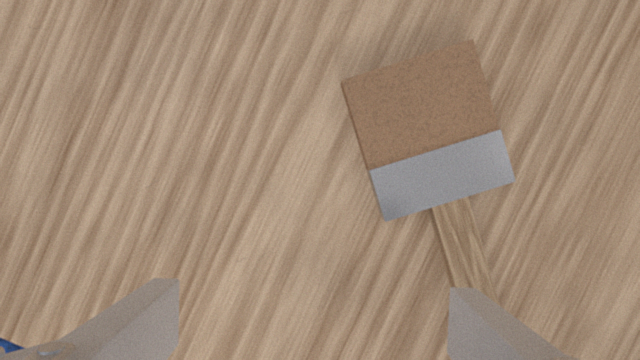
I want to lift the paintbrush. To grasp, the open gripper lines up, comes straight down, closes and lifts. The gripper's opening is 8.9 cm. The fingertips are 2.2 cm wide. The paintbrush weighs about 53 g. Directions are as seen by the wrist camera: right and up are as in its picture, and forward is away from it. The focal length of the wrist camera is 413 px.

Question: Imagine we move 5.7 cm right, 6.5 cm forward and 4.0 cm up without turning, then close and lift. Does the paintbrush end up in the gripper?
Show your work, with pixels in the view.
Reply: Open fingertips: [341, 187] and [523, 193]
Their height above the table: 1.0 cm
Way in: clear.
The fingers overlap it by 0.3 cm from their tips.
Width at the pads: 7.0 cm
Once gripped, the pads press on it about 10° from head-on.
Weight: about 53 g
Center of mass: [440, 182], 0.6 cm horizontally from the middle of where it's gripped
The pads can hold that.
Answer: Yes.

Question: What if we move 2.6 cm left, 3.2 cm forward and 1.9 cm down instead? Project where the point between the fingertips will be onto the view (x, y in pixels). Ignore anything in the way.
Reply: [252, 337]

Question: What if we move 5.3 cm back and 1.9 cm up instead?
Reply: [310, 308]

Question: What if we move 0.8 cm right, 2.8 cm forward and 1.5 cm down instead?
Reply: [335, 330]

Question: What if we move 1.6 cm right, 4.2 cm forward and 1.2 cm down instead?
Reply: [352, 311]

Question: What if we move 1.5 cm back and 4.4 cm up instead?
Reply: [313, 184]

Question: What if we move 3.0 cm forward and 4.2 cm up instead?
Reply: [314, 186]

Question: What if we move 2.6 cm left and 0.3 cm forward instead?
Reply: [236, 313]
